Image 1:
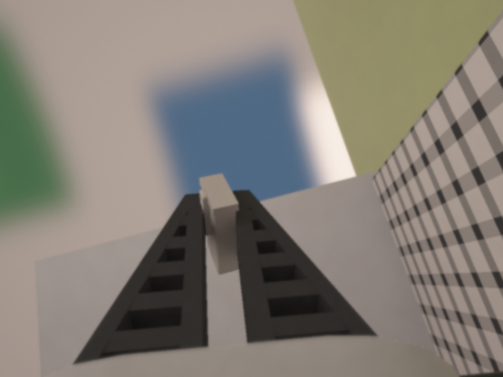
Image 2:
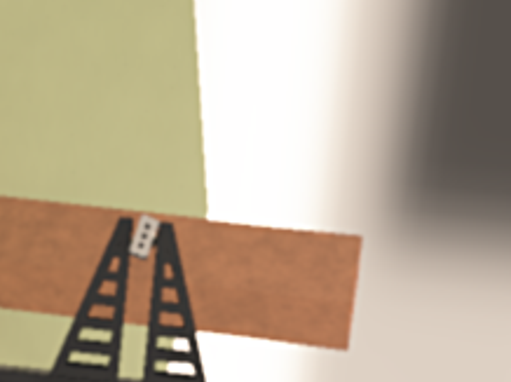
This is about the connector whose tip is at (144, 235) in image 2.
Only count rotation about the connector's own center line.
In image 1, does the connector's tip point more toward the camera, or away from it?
away
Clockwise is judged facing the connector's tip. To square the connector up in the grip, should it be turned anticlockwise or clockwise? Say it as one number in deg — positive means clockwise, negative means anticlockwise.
-13
